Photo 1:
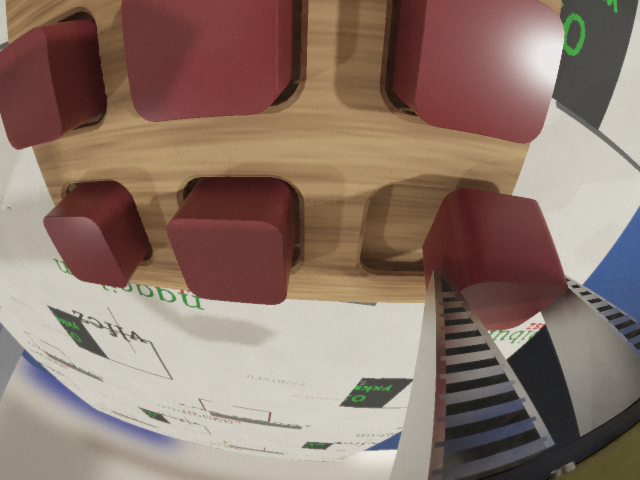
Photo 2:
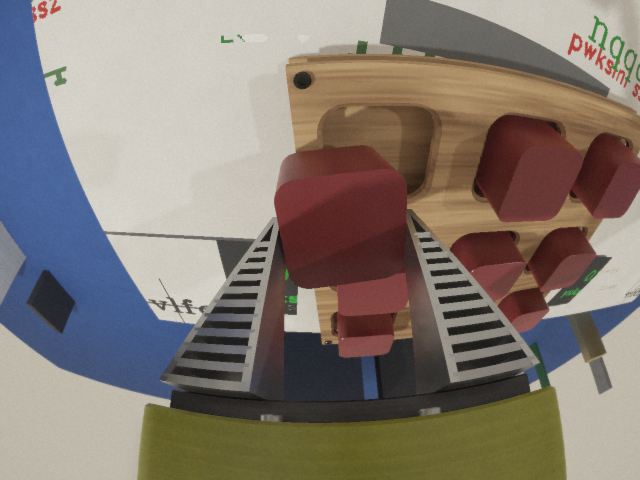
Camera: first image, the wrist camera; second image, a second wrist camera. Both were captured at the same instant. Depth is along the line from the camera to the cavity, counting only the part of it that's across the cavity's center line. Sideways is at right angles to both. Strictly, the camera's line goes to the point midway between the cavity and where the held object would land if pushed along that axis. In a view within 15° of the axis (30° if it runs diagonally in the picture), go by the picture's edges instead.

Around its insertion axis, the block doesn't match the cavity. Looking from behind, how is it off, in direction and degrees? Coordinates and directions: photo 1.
Counter-clockwise by 2°

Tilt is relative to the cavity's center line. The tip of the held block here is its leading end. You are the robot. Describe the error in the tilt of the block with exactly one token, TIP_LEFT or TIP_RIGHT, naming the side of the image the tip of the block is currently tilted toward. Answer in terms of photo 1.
TIP_RIGHT

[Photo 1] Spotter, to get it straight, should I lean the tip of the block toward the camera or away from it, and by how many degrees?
Away from the camera, 10°

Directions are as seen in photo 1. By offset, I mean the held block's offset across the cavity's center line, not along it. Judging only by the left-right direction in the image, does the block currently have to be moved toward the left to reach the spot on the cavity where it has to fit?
Yes
